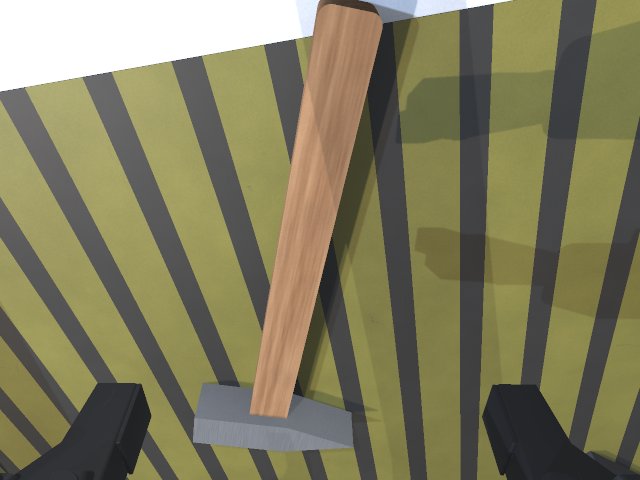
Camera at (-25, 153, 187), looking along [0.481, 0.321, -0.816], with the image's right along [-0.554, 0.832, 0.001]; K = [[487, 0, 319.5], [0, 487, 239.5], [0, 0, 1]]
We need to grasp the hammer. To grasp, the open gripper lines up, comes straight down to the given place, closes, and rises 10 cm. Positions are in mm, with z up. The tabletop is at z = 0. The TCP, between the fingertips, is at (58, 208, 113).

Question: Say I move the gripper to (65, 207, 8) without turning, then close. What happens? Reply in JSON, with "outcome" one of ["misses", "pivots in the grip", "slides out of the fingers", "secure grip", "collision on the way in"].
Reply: {"outcome": "pivots in the grip"}
